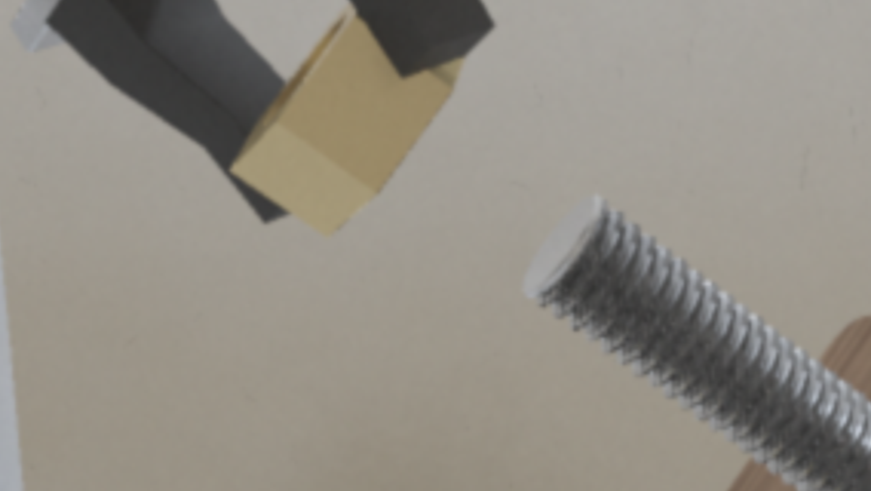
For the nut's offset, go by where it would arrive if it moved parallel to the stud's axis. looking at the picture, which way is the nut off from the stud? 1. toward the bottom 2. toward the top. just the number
1

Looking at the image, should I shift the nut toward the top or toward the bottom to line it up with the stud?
Shift it toward the top of the image.

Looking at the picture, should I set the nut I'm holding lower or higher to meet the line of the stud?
higher

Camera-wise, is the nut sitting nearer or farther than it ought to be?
farther

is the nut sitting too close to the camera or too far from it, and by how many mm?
too far from the camera, 3.9 mm

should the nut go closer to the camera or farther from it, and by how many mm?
closer to the camera, 3.9 mm
